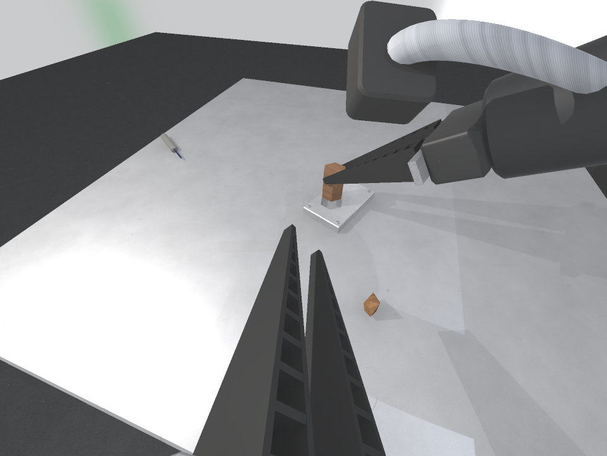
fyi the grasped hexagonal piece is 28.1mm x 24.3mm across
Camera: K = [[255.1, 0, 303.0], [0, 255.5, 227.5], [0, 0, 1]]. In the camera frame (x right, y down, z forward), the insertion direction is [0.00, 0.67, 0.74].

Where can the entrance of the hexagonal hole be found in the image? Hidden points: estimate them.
[331, 201]
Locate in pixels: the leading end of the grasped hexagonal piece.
[332, 194]
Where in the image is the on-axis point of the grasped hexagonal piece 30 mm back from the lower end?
[334, 175]
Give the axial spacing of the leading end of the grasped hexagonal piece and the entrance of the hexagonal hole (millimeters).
9.3 mm
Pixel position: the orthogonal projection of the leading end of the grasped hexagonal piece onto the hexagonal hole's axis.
[332, 196]
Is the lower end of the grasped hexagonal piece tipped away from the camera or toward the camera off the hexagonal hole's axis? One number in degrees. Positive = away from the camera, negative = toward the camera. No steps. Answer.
0
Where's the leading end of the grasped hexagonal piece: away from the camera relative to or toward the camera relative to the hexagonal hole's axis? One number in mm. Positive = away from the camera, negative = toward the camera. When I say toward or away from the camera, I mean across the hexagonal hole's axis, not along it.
3.4
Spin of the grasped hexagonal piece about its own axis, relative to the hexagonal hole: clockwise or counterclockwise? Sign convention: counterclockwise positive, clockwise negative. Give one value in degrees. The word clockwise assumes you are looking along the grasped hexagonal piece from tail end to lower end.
2
